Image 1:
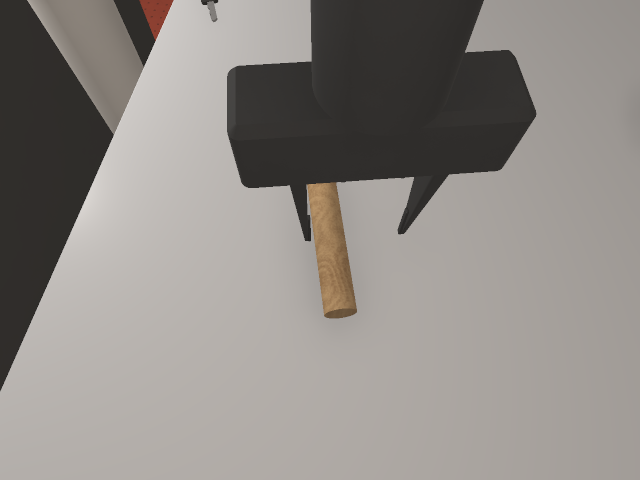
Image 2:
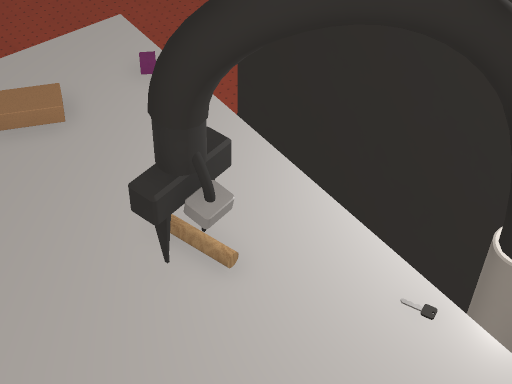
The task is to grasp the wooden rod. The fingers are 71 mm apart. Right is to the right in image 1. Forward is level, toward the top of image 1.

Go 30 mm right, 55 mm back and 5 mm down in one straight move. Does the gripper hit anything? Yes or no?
Yes
